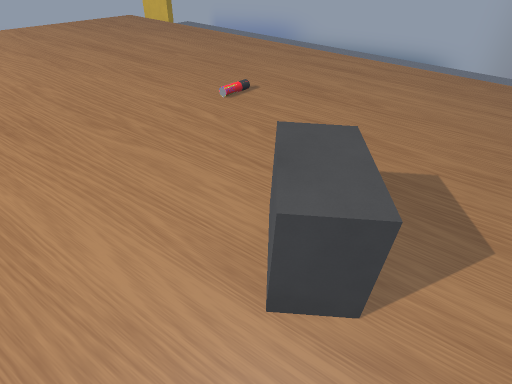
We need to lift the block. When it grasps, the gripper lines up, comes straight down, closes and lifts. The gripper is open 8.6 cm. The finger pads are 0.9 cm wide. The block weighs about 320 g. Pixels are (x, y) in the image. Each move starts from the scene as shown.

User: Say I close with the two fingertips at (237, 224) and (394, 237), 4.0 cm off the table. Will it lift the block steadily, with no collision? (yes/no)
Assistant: yes

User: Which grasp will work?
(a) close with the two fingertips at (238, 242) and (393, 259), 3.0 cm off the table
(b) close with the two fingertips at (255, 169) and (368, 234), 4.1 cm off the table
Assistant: (a)

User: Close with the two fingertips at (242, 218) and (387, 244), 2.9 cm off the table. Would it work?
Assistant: Yes.

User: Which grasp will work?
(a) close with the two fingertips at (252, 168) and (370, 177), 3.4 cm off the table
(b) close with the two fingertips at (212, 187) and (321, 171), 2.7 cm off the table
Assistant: (a)

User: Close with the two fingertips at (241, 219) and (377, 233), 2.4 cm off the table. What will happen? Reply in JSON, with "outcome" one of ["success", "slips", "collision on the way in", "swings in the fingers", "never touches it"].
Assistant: {"outcome": "success"}

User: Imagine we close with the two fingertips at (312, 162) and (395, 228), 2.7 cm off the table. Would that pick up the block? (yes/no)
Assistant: no

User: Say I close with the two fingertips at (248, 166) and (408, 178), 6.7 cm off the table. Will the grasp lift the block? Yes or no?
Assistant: Yes
